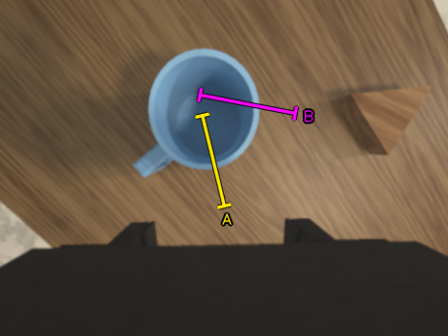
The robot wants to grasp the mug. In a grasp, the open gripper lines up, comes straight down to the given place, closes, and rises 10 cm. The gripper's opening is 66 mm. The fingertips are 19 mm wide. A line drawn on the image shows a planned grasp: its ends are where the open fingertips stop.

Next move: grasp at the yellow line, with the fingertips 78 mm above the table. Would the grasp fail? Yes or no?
No
